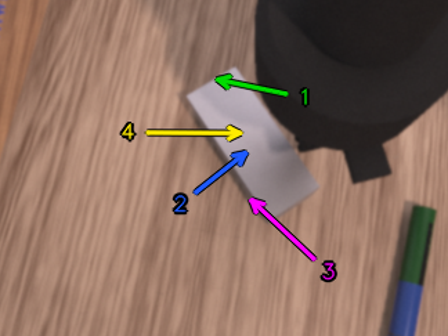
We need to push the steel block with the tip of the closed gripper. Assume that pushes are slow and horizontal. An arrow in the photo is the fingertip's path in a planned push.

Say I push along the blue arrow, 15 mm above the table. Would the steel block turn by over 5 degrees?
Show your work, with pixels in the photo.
The push goes from (195, 192) to (245, 153).
In the photo, it goes mostly right.
The center of mass is at (251, 147).
The push's line passes through the center of mass.
Pushing right, through the center of mass, slides it with almost no turn.
Answer: No
